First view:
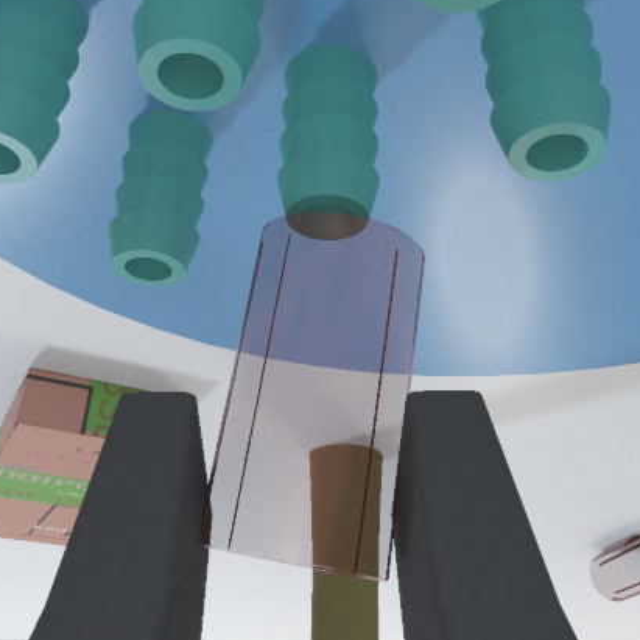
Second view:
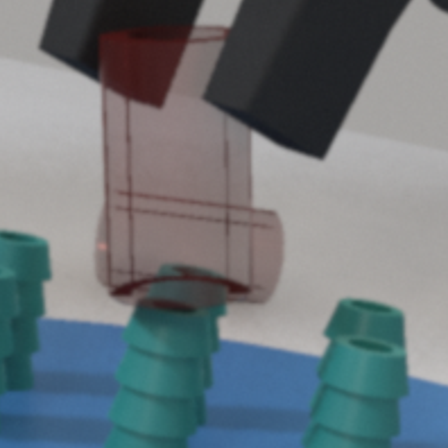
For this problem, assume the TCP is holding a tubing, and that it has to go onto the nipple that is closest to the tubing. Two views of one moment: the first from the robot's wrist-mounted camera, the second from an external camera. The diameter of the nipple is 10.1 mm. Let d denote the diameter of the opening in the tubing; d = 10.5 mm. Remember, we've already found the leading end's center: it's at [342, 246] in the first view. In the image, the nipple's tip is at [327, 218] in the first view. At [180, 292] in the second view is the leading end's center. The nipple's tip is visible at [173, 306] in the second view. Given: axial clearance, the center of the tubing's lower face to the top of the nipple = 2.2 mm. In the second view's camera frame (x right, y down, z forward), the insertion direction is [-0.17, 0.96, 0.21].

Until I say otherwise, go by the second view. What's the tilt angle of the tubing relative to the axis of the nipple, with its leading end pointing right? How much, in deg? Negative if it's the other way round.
11
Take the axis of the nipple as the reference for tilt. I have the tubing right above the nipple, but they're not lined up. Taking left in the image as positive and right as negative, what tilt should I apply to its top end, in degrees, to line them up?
-11°
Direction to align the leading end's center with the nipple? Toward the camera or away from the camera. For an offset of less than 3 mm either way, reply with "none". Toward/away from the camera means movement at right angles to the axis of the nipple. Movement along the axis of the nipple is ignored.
none
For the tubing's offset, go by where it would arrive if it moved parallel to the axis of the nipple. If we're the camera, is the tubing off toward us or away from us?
toward us
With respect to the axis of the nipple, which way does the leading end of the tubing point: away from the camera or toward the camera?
Away
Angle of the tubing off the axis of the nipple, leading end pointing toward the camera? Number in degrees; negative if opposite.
-3
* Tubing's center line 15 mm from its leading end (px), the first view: [317, 404]
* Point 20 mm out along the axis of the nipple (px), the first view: [322, 425]
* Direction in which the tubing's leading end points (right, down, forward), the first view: [0.17, -0.89, 0.43]
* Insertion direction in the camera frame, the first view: [0.04, -0.82, 0.57]
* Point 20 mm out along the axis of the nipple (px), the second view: [206, 126]
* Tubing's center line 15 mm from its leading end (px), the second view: [177, 154]
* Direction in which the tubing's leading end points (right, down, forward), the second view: [0.03, 0.97, 0.25]
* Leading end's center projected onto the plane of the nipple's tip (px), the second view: [176, 311]
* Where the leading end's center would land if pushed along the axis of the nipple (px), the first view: [342, 227]
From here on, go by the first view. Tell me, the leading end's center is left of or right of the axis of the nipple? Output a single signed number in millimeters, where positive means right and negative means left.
1.5
